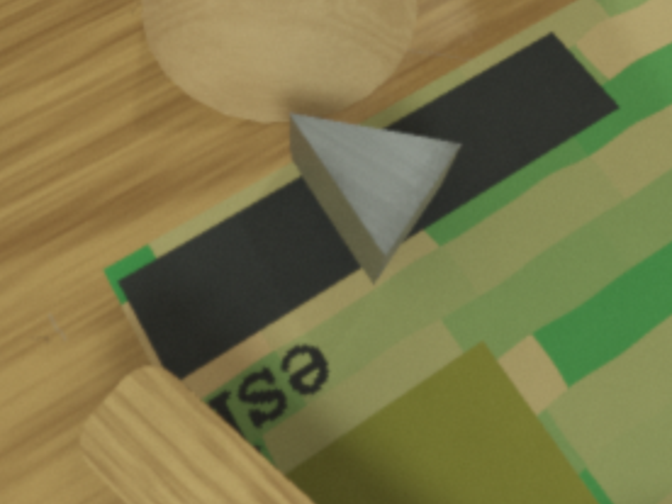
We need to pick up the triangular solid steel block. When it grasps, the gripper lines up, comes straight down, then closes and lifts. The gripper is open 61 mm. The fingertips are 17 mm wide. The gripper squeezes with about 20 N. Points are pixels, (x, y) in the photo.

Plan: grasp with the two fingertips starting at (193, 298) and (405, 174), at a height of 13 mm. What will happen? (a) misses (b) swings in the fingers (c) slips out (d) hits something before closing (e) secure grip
d
